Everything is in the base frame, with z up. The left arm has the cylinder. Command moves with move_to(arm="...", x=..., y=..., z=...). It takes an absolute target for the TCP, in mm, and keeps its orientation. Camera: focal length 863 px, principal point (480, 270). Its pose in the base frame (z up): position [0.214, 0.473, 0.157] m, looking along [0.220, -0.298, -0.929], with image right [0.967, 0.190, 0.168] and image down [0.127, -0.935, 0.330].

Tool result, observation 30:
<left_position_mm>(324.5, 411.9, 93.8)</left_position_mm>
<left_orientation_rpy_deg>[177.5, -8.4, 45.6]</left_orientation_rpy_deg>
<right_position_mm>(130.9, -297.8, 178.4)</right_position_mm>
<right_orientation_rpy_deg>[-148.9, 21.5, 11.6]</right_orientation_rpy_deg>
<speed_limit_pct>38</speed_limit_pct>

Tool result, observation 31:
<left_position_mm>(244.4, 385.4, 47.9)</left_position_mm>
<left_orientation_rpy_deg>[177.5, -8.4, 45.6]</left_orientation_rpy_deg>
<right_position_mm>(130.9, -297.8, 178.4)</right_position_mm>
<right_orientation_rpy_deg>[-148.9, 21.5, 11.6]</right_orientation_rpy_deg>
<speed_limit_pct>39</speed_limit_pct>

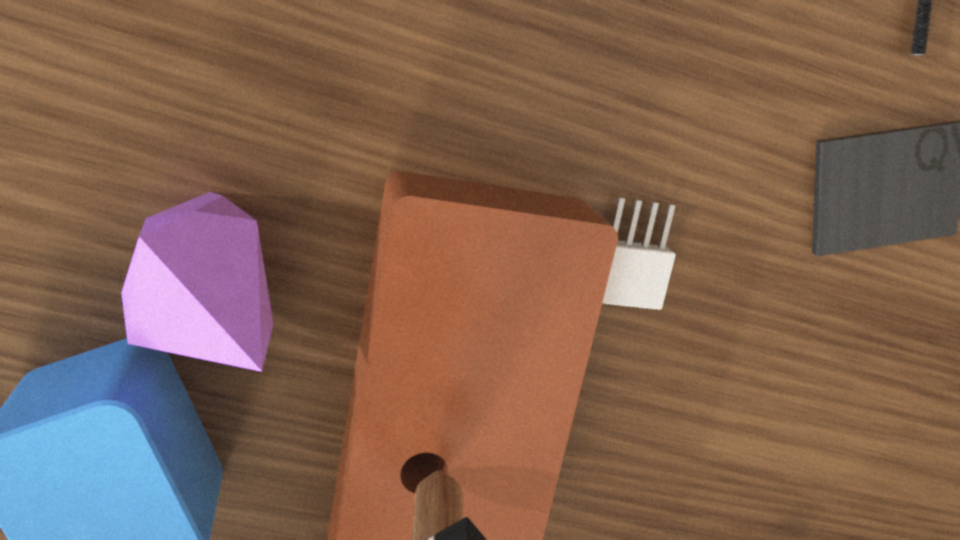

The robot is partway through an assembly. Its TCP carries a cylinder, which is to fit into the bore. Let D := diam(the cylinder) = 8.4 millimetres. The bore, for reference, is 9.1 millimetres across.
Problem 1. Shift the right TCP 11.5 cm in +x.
move_to(arm="right", x=245.9, y=-297.8, z=178.4)
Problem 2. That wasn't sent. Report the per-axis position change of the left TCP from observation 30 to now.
(-80.1, -26.5, -45.9)
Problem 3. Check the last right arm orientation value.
[-148.9, 21.5, 11.6]
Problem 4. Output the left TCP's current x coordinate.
244.4
